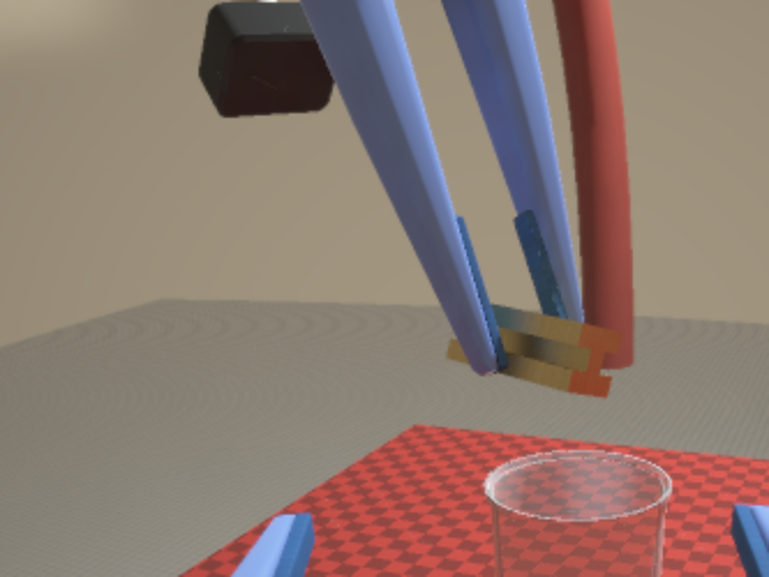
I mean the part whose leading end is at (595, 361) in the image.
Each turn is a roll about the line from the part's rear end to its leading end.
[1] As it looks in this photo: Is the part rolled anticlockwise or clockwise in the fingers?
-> clockwise
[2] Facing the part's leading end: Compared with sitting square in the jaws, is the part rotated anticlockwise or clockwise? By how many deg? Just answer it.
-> clockwise, 18.1 degrees
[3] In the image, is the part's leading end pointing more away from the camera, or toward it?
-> toward
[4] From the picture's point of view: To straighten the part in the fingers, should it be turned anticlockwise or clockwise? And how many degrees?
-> anticlockwise, 18.1 degrees
